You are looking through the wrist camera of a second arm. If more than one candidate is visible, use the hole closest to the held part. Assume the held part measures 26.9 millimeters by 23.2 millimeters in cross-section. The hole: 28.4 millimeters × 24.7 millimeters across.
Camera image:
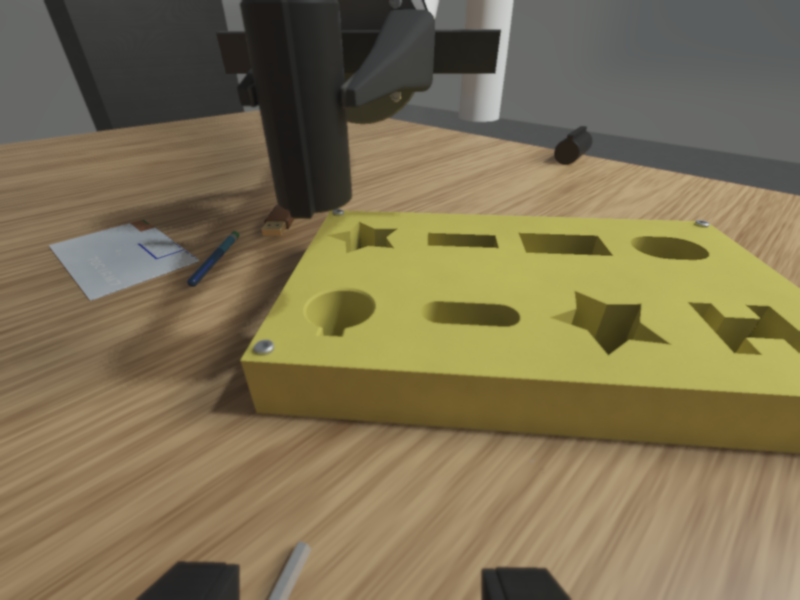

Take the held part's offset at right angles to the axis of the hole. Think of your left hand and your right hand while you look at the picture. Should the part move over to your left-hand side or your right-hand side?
It should move over to the right-hand side.

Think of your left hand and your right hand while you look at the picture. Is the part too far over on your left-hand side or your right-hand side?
It's too far over on the left-hand side.

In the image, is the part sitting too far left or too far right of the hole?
Left

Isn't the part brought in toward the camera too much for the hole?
No

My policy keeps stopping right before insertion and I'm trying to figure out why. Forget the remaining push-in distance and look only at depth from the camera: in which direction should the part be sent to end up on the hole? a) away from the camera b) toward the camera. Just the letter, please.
b

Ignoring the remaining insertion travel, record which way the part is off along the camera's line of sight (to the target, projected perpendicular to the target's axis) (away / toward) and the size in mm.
Away, 2.8 mm
